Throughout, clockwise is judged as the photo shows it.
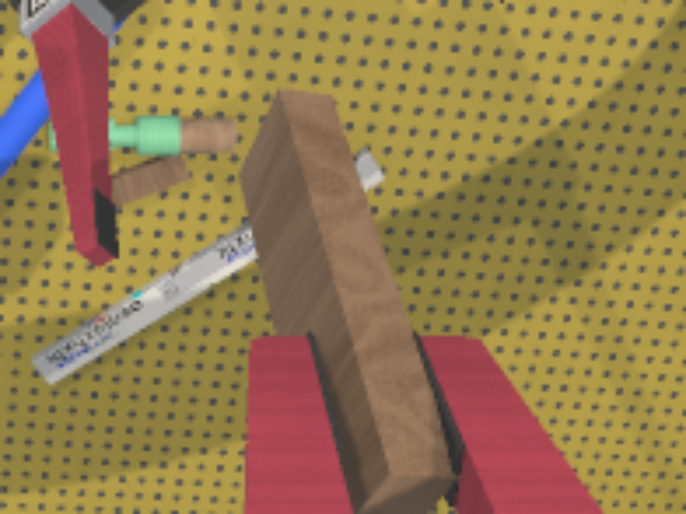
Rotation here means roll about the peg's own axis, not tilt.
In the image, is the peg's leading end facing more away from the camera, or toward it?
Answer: away
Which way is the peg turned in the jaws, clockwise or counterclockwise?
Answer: clockwise
